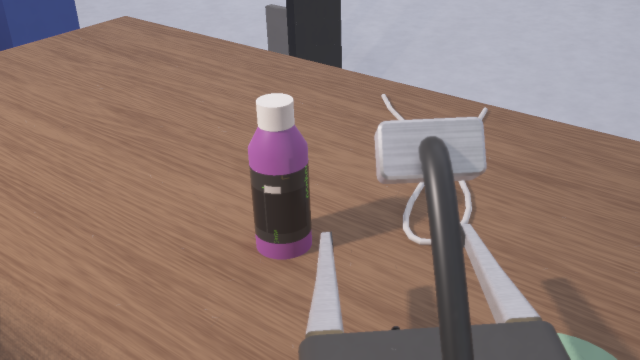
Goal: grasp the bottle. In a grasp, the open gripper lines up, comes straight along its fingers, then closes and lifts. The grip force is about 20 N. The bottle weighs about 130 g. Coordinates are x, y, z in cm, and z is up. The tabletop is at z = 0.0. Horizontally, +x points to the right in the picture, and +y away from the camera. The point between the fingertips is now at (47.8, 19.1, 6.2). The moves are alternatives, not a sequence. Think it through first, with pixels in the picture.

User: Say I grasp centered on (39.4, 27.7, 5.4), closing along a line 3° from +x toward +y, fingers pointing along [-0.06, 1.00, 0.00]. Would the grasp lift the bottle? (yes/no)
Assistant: Open fingertips: (225, 189) and (335, 183)
Their height above the table: 5.4 cm
Way in: clear.
The fingers overlap it by 2.4 cm from their tips.
Width at the pads: 4.6 cm
Once gripped, the pads press on it head-on.
Weight: about 130 g
Center of mass: (280, 185)
The pads can hold that.
Answer: yes

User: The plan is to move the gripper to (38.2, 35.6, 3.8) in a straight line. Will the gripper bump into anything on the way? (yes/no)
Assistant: Path of the gripper's tip: (395, 233) to (272, 159)
Height above the table: 6.2 cm to 3.8 cm
After 7.6 cm, a finger hits the bottle at (280, 197).
Answer: yes

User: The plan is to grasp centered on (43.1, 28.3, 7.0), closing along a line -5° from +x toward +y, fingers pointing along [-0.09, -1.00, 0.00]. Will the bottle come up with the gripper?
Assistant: Open fingertips: (272, 163) and (382, 164)
Their height above the table: 7.0 cm
Way in: a finger hits the bottle at (273, 150).
Answer: No
